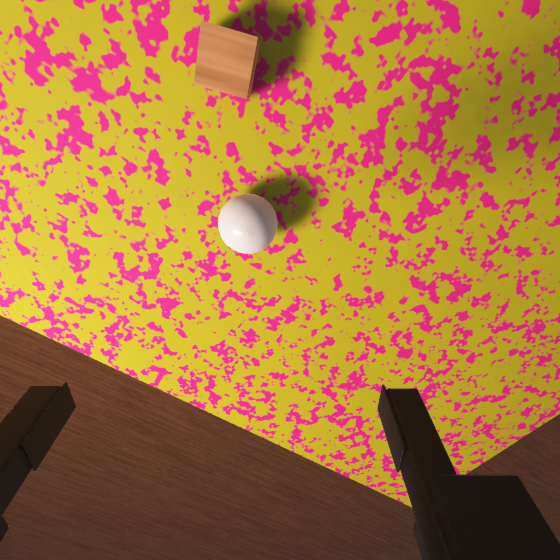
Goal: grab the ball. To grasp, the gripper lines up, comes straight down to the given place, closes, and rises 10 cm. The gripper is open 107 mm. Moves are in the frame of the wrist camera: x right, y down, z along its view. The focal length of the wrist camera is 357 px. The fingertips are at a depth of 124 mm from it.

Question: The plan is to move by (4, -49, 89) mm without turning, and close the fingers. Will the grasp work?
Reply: No.

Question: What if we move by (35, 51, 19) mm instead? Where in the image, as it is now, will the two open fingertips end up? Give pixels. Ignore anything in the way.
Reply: (186, 506) and (453, 507)

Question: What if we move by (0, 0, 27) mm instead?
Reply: (109, 374) and (361, 375)

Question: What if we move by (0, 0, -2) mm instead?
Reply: (68, 396) and (381, 398)

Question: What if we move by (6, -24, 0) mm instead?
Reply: (89, 326) and (396, 328)
